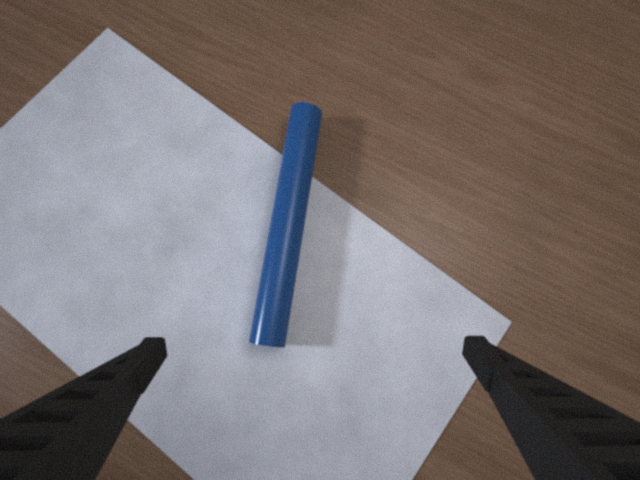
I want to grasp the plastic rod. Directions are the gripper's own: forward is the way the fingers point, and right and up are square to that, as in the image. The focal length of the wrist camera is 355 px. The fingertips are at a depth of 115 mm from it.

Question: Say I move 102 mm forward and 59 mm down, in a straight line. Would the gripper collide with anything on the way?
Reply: No.

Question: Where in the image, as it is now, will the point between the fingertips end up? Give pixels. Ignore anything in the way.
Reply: [315, 330]

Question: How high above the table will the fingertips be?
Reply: 41 mm
